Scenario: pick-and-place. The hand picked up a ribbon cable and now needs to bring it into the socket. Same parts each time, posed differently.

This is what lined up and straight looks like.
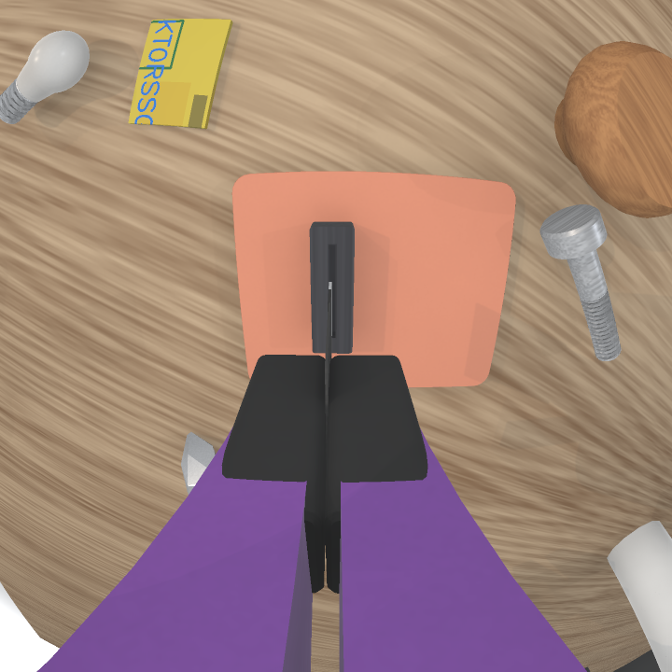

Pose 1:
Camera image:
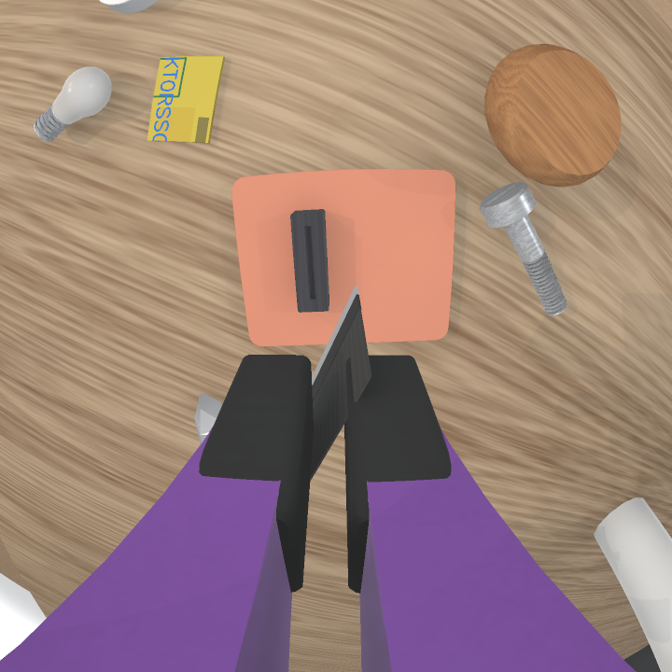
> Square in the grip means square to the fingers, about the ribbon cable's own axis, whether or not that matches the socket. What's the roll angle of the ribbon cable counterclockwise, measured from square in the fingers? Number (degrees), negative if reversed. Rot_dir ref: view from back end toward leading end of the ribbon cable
-23
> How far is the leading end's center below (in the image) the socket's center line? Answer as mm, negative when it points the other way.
0
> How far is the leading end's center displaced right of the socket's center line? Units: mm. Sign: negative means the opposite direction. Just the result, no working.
7
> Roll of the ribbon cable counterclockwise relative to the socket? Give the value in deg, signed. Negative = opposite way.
-26
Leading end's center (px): (329, 343)
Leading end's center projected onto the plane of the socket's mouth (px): (332, 263)
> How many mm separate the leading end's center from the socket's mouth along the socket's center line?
Unclear when looking along the axis: about 47 to 60 mm. A side view would settle it.

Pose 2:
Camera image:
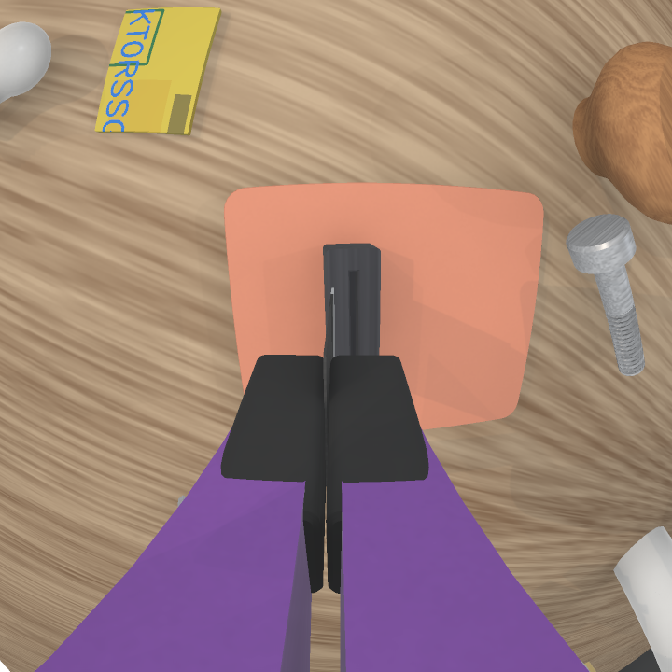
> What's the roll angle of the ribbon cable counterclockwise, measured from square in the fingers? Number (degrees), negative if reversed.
0
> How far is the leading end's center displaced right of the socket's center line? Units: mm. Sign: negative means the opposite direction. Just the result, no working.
-5
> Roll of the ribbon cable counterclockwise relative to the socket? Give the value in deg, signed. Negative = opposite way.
-1
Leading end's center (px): (333, 351)
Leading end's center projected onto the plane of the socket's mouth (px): (328, 332)
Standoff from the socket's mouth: 9 mm

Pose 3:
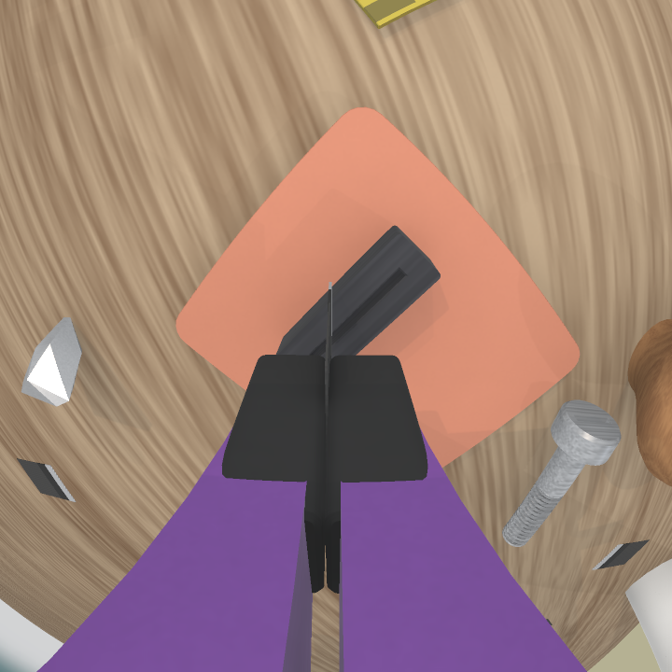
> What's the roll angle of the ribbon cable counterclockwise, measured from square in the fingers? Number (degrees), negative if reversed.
0
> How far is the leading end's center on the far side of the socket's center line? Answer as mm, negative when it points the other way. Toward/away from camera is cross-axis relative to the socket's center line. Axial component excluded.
4
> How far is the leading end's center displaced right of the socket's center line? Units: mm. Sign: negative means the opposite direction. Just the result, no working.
-3
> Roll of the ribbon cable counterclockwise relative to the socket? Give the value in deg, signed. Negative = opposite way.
42
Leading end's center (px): (330, 344)
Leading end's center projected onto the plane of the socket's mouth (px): (331, 339)
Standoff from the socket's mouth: 2 mm

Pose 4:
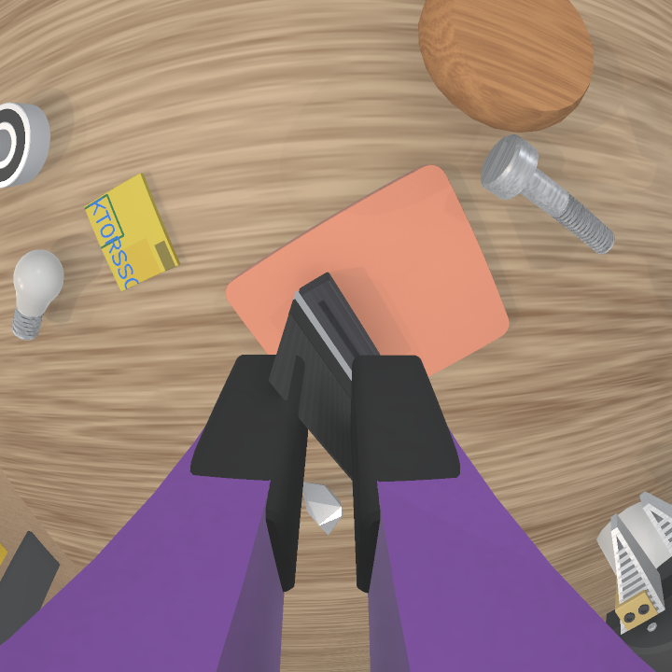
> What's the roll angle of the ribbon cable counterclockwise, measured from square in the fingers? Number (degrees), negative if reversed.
31
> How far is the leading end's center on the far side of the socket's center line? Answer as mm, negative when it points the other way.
-17
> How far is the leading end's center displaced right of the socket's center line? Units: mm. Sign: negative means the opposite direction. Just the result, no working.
-3
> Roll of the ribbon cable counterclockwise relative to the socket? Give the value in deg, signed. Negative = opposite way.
0
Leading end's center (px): (332, 344)
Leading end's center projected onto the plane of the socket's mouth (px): (327, 280)
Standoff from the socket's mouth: 38 mm

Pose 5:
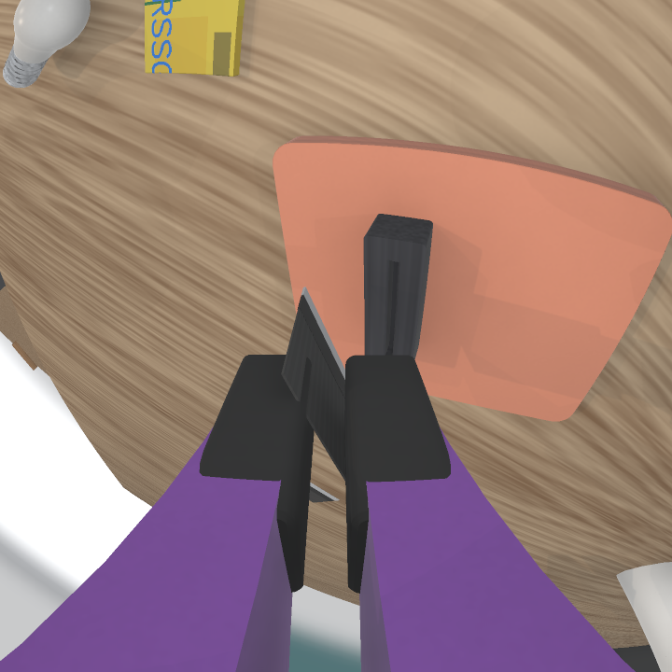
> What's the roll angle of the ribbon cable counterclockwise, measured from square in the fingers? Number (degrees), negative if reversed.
23
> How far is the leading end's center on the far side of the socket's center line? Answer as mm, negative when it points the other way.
2
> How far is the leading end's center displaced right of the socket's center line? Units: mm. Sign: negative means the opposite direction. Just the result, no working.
-8
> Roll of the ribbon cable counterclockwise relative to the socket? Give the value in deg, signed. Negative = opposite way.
23
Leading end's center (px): (331, 344)
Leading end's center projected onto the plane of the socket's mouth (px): (350, 307)
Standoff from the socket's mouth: 10 mm

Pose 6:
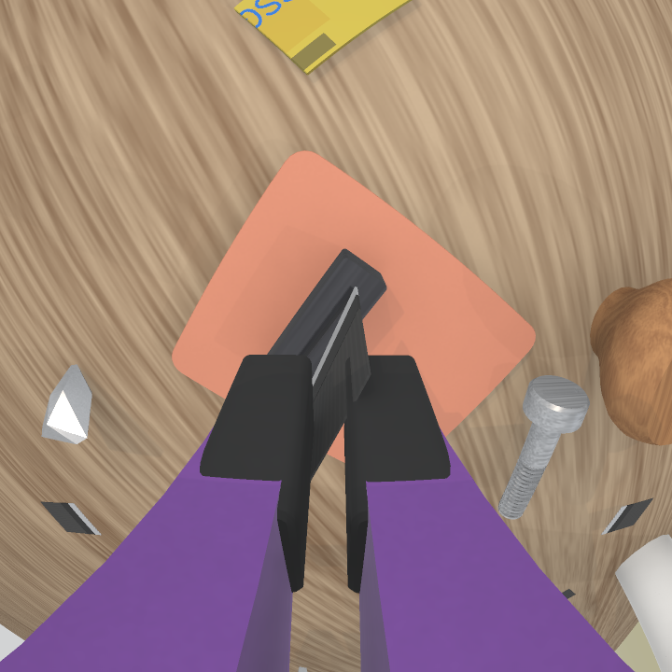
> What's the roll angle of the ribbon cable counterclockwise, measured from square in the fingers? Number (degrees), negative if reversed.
-23
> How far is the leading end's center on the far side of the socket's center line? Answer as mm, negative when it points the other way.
-3
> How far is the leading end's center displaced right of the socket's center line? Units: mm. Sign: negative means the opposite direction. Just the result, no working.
2
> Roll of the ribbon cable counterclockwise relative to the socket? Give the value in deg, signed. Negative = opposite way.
13
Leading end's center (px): (329, 344)
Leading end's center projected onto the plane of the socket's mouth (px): (329, 320)
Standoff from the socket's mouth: 11 mm

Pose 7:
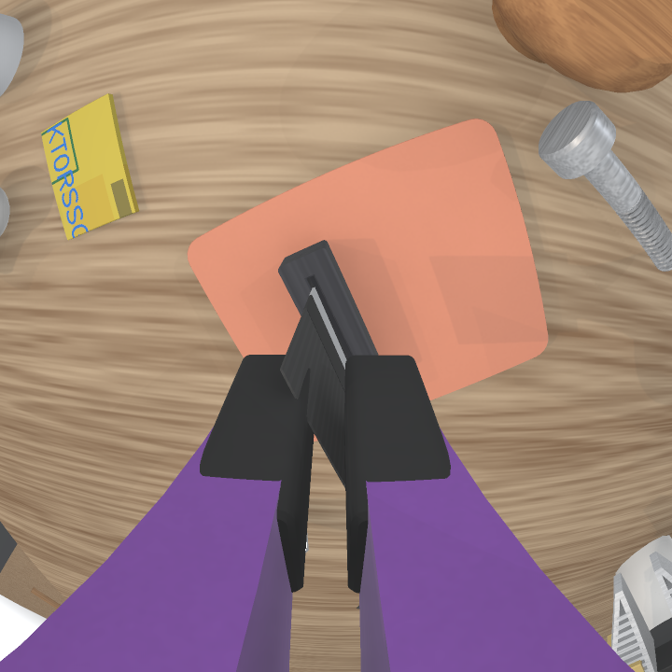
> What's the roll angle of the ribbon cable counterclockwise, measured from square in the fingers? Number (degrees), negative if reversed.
22
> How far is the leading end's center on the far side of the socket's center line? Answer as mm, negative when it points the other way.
-2
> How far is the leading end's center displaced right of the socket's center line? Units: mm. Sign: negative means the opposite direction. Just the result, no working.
1
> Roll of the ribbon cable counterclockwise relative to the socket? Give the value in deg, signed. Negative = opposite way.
-2
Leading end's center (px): (339, 345)
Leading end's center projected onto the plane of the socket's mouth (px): (338, 319)
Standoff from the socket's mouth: 12 mm
